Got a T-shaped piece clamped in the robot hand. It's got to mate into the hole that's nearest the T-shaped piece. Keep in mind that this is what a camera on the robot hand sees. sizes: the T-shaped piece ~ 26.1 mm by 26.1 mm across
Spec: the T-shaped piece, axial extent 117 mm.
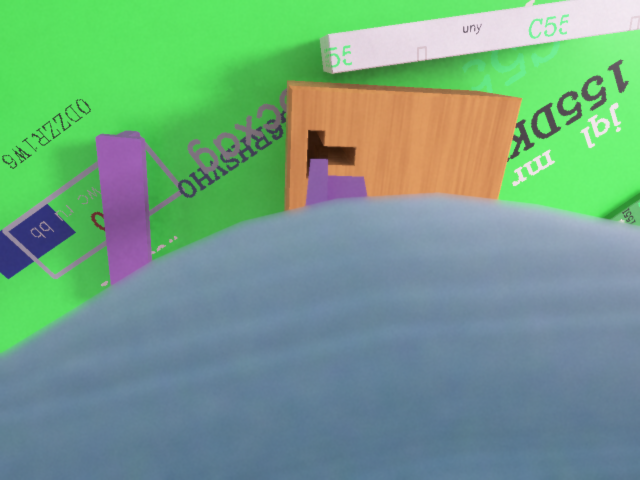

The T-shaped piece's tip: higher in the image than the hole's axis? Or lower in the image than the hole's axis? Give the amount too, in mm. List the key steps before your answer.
Tip at [336, 183], hole at [331, 155]
Gap along the axis ≈ 30.8 mm
Pushed straight in, it lands at [329, 168]
Its miss has a component of 12.7 px toward the bottom of the picture
Scale that way ≈ 1.77 px/mm
Offset = 12.7 / 1.77 = 7.2 mm
Final answer: lower, 7.2 mm
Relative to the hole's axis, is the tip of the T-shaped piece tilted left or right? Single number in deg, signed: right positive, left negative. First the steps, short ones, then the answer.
Tip at [336, 183]
10 mm back along its center line: [336, 192]
If it were straight, that would be at [339, 189]
The difference has a component of 2.3 px left
At about 2.09 px/mm, that's 2.3 / 2.09 = 1.1 mm
Its tail end leans asin(1.1 / 10) = 6° that way, so its tip points right
Final answer: 6
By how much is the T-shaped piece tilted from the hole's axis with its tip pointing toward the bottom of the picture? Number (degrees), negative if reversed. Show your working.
Tip at [336, 183]
10 mm back along its center line: [336, 192]
If it were straight, that would be at [339, 189]
The difference has a component of 2.8 px toward the bottom of the picture
At about 2.03 px/mm, that's 2.8 / 2.03 = 1.4 mm
Its tail end leans asin(1.4 / 10) = 8° that way, so its tip points toward the top of the picture
Final answer: -8
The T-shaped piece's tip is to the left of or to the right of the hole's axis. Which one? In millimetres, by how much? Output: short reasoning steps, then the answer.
Tip at [336, 183], hole at [331, 155]
Gap along the axis ≈ 30.8 mm
Pushed straight in, it lands at [329, 168]
Its miss has a component of 1.3 px left
Scale that way ≈ 1.77 px/mm
Offset = 1.3 / 1.77 = 0.7 mm
Final answer: left, 0.7 mm
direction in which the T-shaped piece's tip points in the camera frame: [0.02, -0.53, 0.85]
